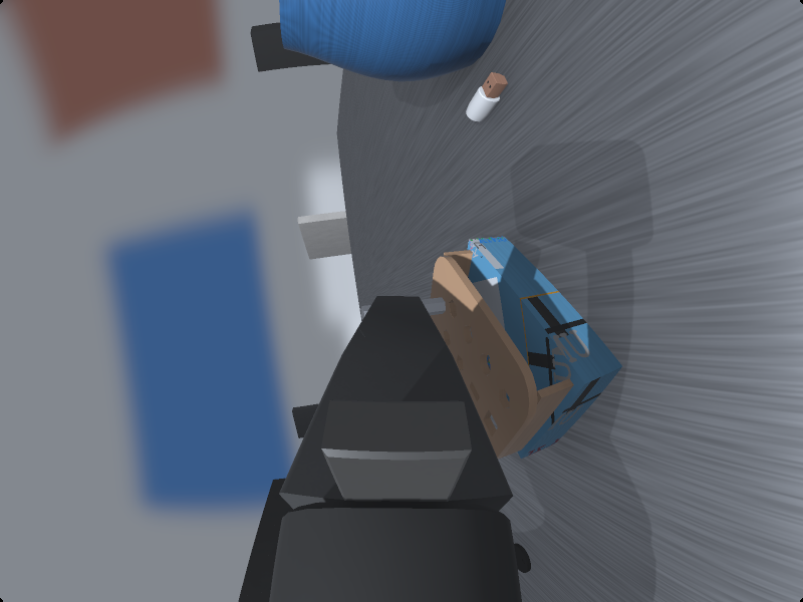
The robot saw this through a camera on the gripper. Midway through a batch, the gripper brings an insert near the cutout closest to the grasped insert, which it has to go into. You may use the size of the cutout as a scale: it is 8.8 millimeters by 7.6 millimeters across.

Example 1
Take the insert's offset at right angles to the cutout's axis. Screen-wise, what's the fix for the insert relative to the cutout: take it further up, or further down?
Take it further down on the screen.
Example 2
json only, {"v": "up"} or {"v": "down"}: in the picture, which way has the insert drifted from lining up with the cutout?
{"v": "up"}
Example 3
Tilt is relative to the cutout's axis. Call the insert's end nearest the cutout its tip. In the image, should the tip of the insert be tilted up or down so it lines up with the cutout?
up
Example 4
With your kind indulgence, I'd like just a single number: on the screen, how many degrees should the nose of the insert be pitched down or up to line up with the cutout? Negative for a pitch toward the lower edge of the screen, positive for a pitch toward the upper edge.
+2°
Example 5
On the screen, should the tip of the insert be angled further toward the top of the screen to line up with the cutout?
Yes
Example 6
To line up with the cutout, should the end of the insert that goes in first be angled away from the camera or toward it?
toward
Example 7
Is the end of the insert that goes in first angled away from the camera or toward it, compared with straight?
away
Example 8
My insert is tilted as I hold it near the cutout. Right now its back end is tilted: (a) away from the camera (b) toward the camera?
b
